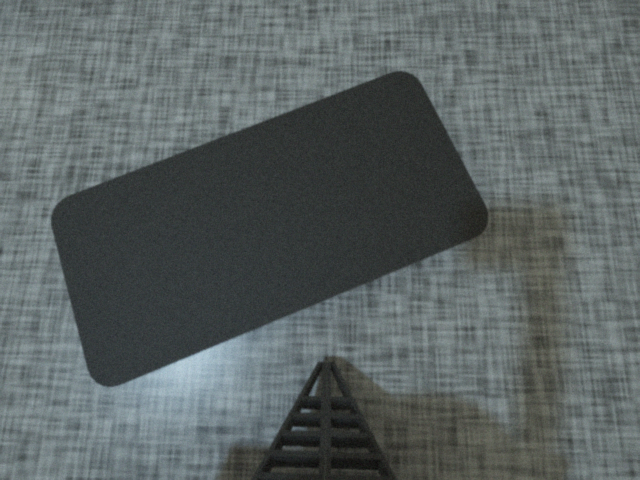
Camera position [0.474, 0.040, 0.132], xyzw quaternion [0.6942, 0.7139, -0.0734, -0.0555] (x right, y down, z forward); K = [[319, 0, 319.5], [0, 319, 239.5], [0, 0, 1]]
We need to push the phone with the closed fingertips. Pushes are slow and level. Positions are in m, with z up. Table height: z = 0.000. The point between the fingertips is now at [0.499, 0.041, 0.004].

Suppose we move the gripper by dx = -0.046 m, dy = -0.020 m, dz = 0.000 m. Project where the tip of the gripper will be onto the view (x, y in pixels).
[280, 244]

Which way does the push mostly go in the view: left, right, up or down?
up

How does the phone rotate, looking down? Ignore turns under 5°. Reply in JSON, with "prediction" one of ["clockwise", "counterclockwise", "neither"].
{"prediction": "neither"}

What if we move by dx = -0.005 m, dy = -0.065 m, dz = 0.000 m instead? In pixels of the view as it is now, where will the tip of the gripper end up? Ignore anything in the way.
[159, 345]

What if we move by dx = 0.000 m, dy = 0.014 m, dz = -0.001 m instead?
[363, 365]
